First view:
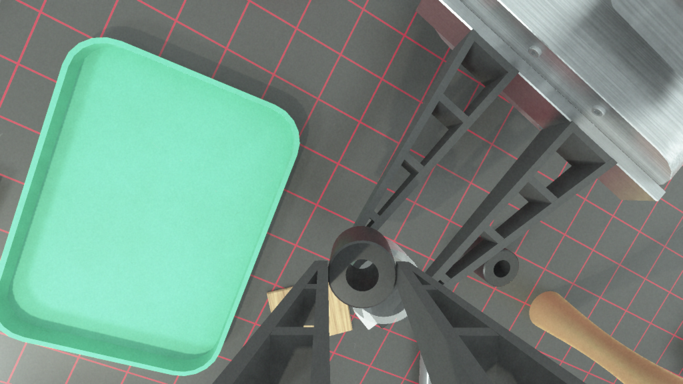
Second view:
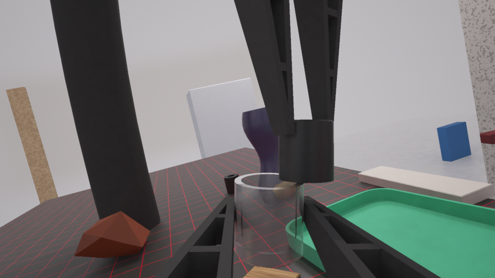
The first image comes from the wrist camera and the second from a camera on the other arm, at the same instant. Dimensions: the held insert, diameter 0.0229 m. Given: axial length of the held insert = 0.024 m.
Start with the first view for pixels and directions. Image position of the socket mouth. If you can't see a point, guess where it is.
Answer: (384, 286)
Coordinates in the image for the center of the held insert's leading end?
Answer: (361, 255)
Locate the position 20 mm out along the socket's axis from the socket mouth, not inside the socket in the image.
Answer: (392, 302)
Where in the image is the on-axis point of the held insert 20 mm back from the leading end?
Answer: (361, 271)
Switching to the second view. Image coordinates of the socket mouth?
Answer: (269, 180)
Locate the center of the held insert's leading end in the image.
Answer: (305, 178)
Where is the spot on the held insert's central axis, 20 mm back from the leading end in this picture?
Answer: (305, 131)
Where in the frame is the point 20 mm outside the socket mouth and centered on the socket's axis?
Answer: (269, 134)
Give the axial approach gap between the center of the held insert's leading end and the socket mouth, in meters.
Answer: 0.001 m
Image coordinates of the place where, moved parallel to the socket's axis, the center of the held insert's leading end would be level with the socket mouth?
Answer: (305, 181)
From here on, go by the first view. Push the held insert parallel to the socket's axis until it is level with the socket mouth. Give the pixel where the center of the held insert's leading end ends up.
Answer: (360, 254)
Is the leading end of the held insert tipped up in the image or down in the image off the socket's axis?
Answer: Up
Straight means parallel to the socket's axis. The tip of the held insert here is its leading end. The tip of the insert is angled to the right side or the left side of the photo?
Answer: It is angled to the right side.
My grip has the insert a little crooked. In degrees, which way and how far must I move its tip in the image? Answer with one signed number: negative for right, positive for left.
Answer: 4°
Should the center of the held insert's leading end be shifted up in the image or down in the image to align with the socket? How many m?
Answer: Down, 0.013 m
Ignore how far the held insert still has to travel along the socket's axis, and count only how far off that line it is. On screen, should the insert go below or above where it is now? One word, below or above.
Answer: below
